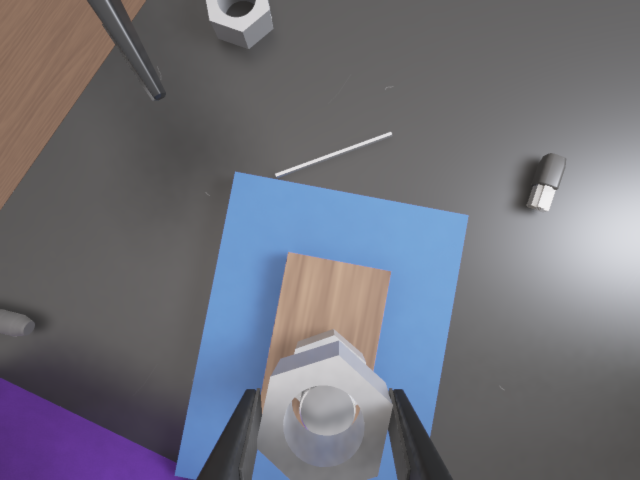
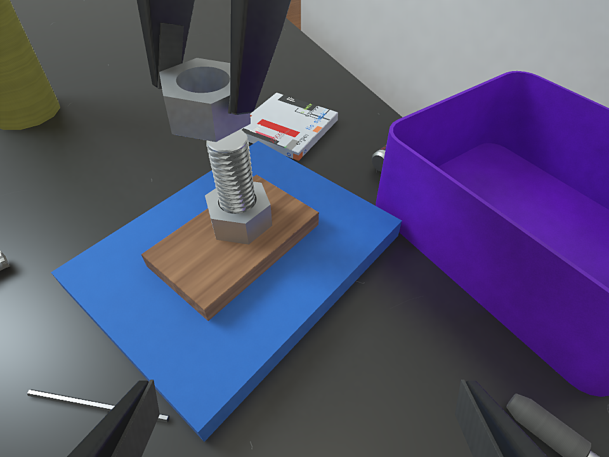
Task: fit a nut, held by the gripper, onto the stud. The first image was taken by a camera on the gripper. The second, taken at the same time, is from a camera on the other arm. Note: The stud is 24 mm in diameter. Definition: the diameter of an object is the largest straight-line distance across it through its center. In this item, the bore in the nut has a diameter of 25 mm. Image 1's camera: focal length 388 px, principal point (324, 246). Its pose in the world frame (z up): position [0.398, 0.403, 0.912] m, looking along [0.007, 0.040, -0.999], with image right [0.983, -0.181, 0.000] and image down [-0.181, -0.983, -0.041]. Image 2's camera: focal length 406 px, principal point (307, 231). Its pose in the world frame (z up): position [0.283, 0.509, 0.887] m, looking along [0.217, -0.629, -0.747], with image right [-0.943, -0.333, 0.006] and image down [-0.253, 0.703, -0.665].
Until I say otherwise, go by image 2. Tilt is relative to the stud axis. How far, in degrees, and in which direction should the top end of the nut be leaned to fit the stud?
3° to the left

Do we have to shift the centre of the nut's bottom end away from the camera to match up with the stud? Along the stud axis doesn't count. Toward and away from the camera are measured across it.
Yes

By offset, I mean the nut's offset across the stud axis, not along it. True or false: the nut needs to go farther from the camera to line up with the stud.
True
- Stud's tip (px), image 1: (327, 410)
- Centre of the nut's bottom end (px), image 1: (326, 400)
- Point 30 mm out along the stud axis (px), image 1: (328, 445)
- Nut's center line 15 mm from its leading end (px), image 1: (324, 418)
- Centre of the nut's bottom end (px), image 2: (208, 117)
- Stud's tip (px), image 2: (226, 138)
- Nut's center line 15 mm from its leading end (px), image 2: (204, 89)
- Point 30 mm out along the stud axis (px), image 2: (218, 89)
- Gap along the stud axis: 20 mm
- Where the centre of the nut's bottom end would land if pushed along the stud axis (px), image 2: (215, 149)
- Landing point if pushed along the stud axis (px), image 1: (326, 383)
